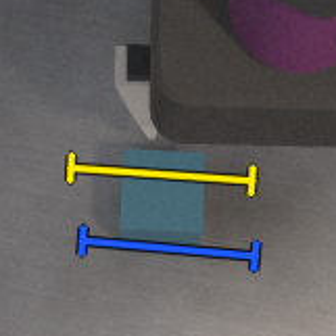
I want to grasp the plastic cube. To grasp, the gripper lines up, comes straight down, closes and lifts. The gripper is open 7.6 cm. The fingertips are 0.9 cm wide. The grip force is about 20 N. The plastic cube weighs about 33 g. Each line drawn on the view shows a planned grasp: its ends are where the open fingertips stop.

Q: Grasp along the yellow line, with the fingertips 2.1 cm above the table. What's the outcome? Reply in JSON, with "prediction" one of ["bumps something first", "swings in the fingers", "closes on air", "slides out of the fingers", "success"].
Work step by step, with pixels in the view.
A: Open fingertips: (71, 168) and (251, 180)
Way in: clear.
The fingers overlap it by 1.2 cm from their tips.
Width at the pads: 3.2 cm
Once gripped, the pads press on it head-on.
Weight: about 33 g
Center of mass: (161, 199), 1.0 cm horizontally from the middle of where it's gripped
The pads can hold that.
Answer: {"prediction": "success"}
